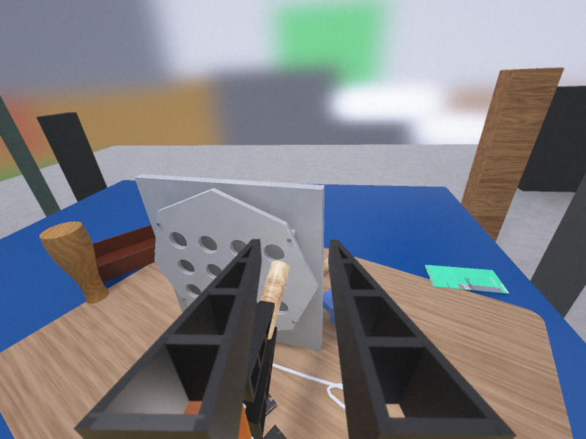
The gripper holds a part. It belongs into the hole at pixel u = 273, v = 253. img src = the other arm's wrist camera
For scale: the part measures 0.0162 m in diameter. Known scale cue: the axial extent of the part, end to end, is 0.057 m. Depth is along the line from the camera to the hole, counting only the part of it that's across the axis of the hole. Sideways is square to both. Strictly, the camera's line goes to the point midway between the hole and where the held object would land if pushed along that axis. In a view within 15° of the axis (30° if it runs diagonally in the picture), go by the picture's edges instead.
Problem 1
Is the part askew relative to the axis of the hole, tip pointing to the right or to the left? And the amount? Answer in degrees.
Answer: 12° left
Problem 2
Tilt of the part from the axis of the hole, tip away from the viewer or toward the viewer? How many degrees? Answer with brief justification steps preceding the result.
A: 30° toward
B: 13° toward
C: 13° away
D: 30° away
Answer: If it were straight, the part would be seen about 43° from end-on
It's seen about 73° from end-on
Its back end leans 73 - 43 = 30° away from the viewer, so its tip points toward the viewer
=> A
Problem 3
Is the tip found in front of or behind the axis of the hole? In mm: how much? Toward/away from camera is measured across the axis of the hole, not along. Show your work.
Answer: Tip at (281, 263), hole at (273, 253)
Gap along the axis ≈ 22.4 mm
Pushed straight in, it lands at (289, 248)
Its miss has a component of 12.0 px toward the viewer
Scale that way ≈ 0.84 px/mm
Offset = 12.0 / 0.84 = 14.3 mm
=> 14.3 mm in front
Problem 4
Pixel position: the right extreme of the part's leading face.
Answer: (289, 266)
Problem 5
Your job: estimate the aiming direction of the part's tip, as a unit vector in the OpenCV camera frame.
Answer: [0.25, -0.86, 0.45]
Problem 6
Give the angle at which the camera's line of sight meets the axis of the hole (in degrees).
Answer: 42
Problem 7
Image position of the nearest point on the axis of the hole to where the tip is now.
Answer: (265, 269)
